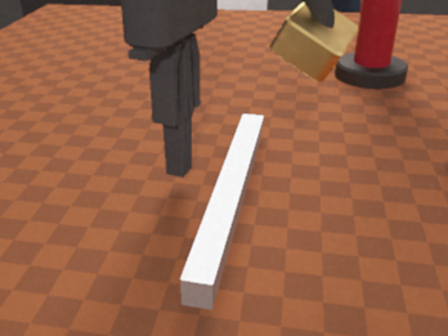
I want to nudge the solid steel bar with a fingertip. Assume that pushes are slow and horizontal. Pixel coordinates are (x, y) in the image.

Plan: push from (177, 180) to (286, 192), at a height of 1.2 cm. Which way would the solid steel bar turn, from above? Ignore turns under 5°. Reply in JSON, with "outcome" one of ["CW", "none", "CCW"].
{"outcome": "CW"}
